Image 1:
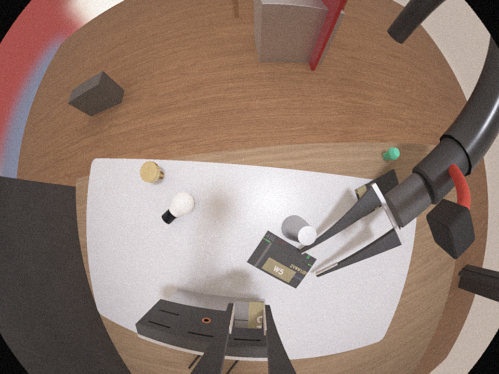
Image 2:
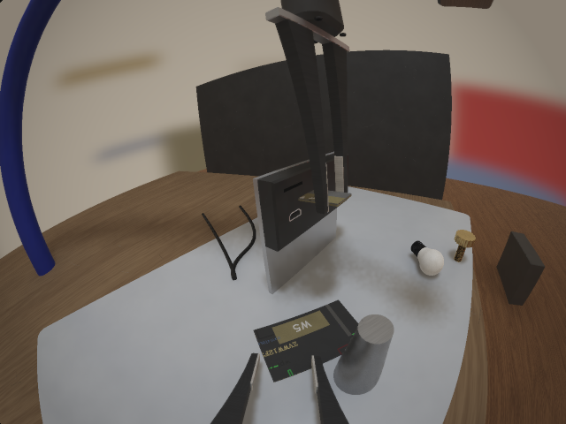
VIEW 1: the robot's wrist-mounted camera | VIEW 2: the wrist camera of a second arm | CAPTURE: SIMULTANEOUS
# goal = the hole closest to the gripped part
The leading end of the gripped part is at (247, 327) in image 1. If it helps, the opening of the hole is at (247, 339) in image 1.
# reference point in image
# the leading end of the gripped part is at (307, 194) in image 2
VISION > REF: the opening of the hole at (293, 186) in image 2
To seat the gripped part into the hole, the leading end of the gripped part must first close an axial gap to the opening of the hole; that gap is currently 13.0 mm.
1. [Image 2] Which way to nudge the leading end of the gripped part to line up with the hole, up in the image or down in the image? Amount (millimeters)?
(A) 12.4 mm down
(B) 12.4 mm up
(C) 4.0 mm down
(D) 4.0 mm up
D

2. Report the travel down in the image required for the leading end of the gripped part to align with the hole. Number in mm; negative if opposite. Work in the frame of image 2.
-4.0

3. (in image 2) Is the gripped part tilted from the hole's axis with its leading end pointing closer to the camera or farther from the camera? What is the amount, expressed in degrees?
1 deg farther

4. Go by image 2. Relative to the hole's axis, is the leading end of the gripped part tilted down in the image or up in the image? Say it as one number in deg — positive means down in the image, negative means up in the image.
4

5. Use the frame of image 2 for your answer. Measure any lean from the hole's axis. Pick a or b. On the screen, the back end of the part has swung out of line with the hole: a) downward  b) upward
b
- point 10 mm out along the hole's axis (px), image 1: (247, 332)
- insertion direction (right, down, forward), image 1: [-0.05, 1.00, -0.08]
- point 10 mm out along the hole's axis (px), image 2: (303, 188)
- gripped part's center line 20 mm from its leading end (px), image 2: (330, 197)
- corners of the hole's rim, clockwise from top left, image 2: (283, 189), (302, 181), (302, 184), (284, 192)
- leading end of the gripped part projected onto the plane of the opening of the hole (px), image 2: (294, 191)
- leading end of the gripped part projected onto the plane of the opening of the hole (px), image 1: (247, 337)

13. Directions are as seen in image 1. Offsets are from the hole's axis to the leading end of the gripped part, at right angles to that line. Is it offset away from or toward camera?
Away

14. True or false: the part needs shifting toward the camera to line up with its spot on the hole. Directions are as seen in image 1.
True
